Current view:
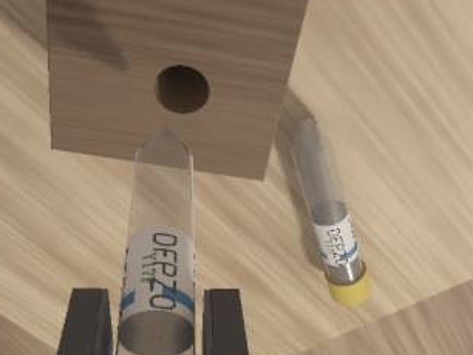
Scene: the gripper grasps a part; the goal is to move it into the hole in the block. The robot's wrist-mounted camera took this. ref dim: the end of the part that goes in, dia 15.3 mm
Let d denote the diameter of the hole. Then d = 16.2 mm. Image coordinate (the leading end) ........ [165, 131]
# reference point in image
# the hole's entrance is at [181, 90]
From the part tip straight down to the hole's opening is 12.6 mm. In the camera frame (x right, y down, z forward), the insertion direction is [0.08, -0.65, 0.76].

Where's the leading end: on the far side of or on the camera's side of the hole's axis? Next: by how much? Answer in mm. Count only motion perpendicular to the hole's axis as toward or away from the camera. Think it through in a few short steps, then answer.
Leading end at [165, 131], hole at [181, 90]
Gap along the axis ≈ 12.6 mm
Pushed straight in, it lands at [170, 107]
Its miss has a component of 19.5 px away from the camera
Scale that way ≈ 2.92 px/mm
Offset = 19.5 / 2.92 = 6.7 mm
Final answer: 6.7 mm to the far side
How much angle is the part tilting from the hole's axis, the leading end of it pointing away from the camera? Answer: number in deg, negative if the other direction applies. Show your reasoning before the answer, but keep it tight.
If it were straight, the part would be seen about 35° from end-on
It's seen about 34° from end-on
Its back end leans 35 - 34 = 1° towards the camera, so its leading end points away from the camera
Final answer: +1
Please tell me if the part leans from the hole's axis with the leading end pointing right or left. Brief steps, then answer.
Leading end at [165, 131]
50 mm back along its center line: [159, 259]
If it were straight, that would be at [136, 259]
The difference has a component of 22.3 px right
At about 4.53 px/mm, that's 22.3 / 4.53 = 4.9 mm
Its back end leans asin(4.9 / 50) = 6° that way, so its leading end points left
Final answer: Left
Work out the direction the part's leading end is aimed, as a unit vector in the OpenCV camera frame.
[-0.02, -0.65, 0.76]
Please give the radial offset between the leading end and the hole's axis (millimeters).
7.0
